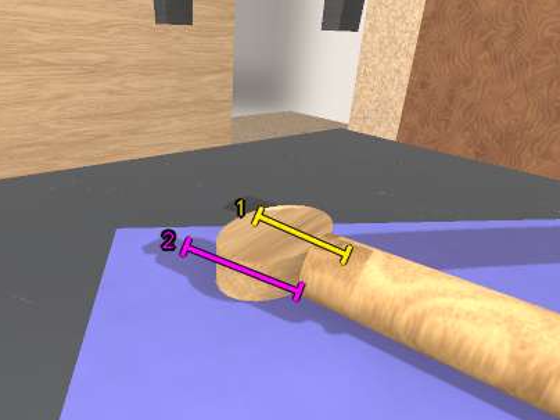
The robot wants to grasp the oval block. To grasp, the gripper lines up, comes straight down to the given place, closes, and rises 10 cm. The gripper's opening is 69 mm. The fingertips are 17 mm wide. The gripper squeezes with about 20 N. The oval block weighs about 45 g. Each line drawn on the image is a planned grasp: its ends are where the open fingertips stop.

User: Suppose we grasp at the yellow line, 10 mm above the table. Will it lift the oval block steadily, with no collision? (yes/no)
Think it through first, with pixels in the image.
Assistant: Open fingertips: [257, 216] and [346, 254]
Way in: clear.
The fingers overlap it by 12 mm from their tips.
Width at the pads: 46 mm
Once gripped, the pads press on it about 20° from head-on.
Weight: about 45 g
Center of mass: [276, 247], 26 mm horizontally from the middle of where it's gripped
The pads can hold that.
Answer: yes
